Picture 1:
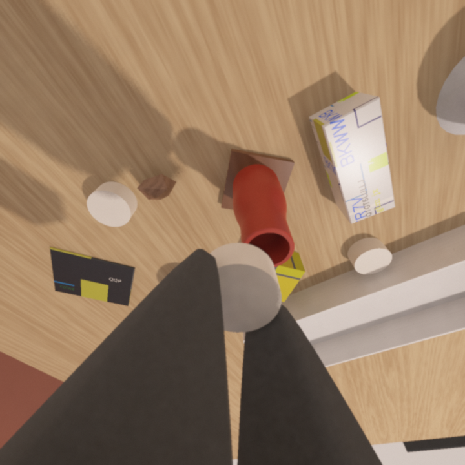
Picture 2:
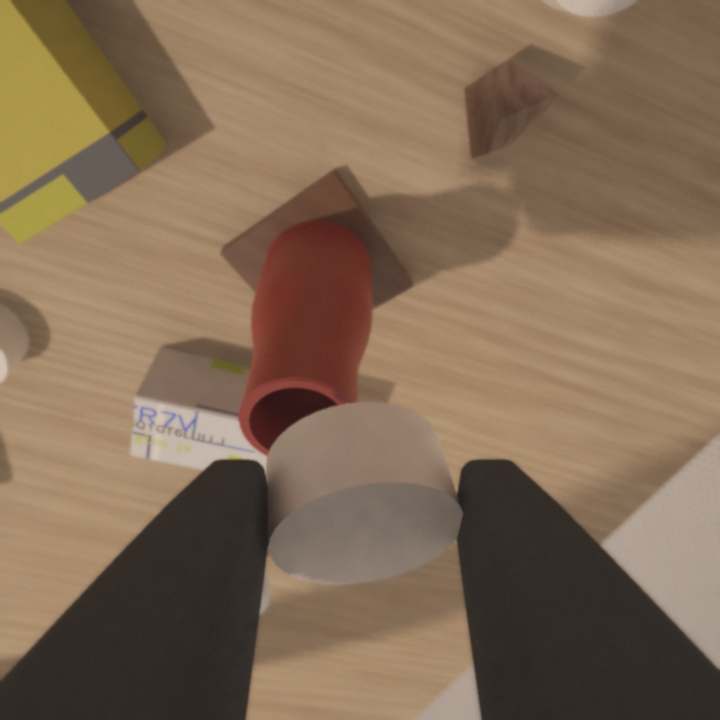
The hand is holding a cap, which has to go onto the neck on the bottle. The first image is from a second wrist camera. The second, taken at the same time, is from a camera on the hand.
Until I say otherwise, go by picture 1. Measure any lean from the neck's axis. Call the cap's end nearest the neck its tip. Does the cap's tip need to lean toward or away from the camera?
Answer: It needs to lean toward the camera.
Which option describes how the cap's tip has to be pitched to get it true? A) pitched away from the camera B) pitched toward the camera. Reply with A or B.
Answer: B
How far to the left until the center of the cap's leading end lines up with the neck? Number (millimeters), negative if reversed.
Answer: -13
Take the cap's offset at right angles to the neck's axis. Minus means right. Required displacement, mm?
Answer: -13 mm
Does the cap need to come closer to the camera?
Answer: No.
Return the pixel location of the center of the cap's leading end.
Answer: (237, 275)
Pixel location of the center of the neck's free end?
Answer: (268, 250)
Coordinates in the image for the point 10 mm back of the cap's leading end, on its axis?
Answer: (237, 294)
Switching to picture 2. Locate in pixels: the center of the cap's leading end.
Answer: (353, 459)
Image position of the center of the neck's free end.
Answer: (298, 425)
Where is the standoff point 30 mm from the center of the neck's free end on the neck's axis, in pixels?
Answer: (278, 574)
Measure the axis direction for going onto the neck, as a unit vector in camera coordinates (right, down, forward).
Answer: [0.00, -0.59, 0.81]
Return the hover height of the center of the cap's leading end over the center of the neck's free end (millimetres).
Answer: 16 mm
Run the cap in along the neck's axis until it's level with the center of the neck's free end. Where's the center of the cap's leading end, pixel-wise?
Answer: (354, 392)
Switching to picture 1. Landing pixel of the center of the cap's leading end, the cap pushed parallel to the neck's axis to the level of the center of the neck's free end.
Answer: (236, 247)
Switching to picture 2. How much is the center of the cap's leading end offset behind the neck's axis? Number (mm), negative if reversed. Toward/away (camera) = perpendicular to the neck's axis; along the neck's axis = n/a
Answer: -9
